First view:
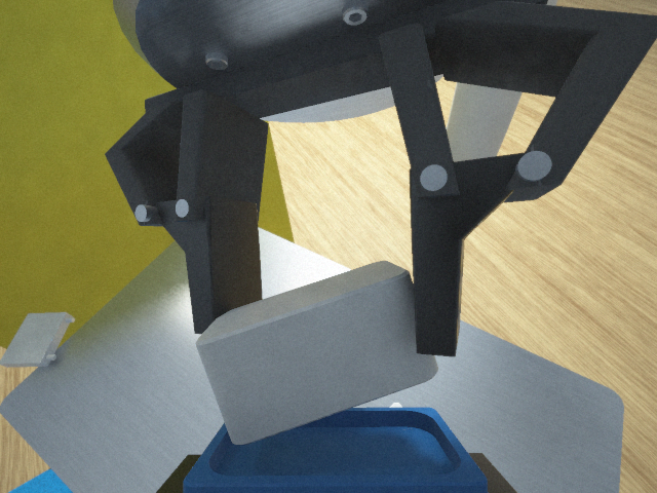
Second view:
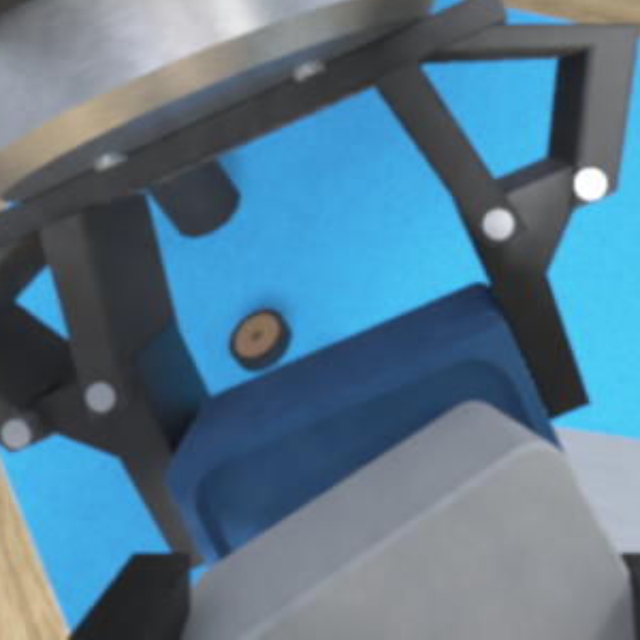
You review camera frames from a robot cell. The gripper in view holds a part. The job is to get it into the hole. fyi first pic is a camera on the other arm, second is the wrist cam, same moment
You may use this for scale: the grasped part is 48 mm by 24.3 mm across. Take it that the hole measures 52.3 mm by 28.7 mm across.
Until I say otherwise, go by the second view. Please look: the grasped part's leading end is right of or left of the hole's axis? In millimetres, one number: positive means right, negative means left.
1
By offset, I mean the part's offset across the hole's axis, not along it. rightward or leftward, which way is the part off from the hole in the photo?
rightward
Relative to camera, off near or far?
Far
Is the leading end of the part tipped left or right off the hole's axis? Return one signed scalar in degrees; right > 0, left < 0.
-10.9
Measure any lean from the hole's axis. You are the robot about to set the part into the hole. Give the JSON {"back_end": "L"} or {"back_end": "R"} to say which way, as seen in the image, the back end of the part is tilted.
{"back_end": "R"}
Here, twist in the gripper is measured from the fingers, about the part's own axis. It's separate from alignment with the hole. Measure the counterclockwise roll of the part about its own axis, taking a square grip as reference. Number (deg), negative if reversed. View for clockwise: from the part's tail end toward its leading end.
28.4
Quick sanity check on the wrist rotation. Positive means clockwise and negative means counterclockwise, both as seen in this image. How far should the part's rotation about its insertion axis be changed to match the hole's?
3.2°
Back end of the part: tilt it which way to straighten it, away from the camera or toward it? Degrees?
Away from the camera, 16.4°
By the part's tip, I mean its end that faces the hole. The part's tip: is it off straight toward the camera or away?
Away, by 16.4°.
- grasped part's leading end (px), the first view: (333, 385)
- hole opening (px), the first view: (334, 437)
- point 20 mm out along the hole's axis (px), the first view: (333, 350)
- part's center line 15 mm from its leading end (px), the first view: (314, 329)
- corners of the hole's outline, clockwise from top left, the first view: (240, 411), (428, 410), (472, 474), (198, 476)
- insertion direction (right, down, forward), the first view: [0.01, 1.00, -0.07]
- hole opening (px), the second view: (375, 496)
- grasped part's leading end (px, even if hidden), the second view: (380, 564)
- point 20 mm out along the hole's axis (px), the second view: (370, 599)
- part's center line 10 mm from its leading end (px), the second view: (395, 599)
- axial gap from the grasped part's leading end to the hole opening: 11 mm
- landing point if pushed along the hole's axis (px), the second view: (382, 512)
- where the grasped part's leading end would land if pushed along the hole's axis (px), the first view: (334, 431)
